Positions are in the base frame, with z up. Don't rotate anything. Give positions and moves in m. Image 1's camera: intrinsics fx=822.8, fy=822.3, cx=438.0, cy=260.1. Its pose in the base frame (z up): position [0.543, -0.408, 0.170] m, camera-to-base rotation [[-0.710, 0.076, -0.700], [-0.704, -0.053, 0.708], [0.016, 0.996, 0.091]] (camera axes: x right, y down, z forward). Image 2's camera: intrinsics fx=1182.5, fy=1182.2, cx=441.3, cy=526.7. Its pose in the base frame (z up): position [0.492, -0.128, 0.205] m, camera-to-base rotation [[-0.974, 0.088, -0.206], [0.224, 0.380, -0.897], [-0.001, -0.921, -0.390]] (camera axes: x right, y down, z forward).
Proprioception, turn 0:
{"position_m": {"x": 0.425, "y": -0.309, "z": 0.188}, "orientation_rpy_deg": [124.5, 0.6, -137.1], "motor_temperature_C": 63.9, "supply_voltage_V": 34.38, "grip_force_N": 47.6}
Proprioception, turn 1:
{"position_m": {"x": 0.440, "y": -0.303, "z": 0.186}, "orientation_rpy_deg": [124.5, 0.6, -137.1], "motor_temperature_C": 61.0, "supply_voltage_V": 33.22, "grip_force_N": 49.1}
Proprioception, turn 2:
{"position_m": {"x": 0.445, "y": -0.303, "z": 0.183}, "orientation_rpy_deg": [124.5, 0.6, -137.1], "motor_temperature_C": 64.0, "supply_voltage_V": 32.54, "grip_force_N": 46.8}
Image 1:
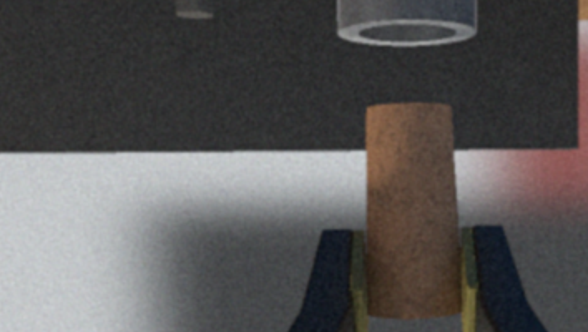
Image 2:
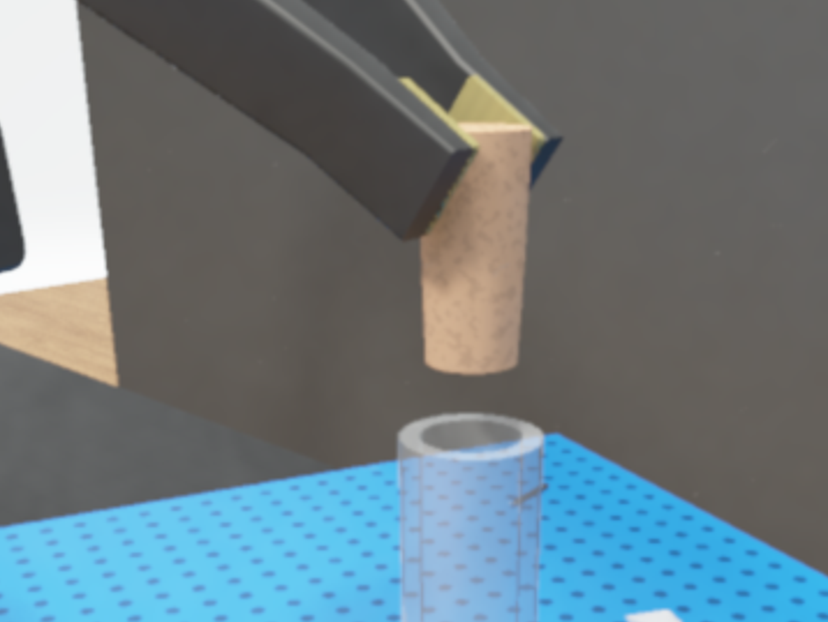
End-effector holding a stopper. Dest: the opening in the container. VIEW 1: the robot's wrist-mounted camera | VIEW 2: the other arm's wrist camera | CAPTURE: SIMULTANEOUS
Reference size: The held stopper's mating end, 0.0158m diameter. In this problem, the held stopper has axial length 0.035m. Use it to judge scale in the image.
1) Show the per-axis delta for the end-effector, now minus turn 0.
{"x": 0.020, "y": 0.006, "z": -0.005}

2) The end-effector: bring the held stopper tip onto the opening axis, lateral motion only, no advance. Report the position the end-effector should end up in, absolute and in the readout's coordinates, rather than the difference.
{"x": 0.445, "y": -0.303, "z": 0.183}

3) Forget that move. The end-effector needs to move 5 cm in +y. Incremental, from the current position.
{"x": 0.000, "y": 0.050, "z": 0.000}
